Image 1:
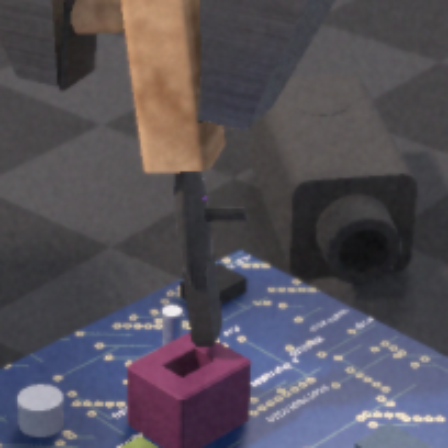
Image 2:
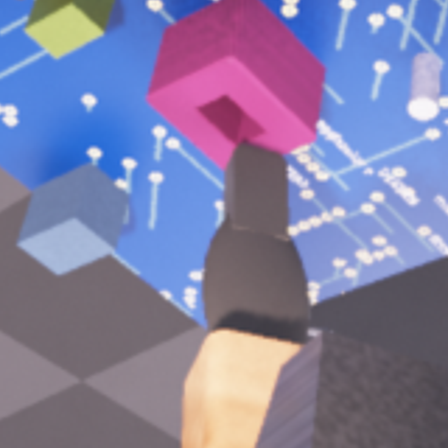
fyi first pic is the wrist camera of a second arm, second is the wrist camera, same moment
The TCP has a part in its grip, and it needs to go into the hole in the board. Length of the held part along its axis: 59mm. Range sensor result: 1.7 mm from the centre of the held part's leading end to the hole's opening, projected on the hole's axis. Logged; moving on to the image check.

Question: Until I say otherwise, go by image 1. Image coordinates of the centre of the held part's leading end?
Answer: (208, 340)
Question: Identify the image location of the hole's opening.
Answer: (189, 362)
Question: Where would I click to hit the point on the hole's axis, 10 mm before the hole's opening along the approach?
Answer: (189, 303)
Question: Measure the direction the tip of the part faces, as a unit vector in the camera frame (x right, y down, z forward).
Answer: [0.14, 0.88, 0.45]
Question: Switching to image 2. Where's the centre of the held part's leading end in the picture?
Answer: (255, 156)
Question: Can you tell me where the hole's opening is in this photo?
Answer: (231, 121)
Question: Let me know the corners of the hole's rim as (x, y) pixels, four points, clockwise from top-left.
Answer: (195, 109), (226, 95), (266, 133), (235, 147)
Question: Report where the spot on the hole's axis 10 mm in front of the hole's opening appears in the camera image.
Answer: (216, 196)
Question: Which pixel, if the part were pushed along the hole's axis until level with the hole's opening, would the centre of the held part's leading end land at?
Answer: (257, 144)
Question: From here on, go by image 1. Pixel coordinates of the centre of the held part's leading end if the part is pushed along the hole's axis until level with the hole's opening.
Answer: (208, 350)
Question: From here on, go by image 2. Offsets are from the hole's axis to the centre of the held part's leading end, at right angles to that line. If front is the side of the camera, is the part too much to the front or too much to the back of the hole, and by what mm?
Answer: Too much to the back, 3 mm.
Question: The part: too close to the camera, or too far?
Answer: Too far
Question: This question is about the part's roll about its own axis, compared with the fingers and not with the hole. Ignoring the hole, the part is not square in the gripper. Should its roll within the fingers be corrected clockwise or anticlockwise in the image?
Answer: Clockwise
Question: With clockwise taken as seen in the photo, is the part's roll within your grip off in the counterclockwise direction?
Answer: Yes
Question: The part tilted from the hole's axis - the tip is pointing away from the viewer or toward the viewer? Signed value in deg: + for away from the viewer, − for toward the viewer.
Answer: 7
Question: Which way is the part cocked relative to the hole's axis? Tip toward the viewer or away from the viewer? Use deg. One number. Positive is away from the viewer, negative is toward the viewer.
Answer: 7
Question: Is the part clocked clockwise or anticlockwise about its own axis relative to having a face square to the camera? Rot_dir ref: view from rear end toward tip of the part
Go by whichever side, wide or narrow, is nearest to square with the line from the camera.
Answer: Clockwise
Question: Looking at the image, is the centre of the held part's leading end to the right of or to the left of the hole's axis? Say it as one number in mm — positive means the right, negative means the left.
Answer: 3
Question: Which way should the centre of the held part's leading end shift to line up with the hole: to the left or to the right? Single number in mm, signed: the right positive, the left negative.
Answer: -3
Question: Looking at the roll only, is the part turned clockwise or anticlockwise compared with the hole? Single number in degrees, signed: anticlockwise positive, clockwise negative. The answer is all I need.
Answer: 33
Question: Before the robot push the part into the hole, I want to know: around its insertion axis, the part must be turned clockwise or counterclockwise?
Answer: Clockwise
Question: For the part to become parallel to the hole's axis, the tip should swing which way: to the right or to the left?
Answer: Right
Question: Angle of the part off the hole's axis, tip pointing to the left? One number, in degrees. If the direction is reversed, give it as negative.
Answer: 7
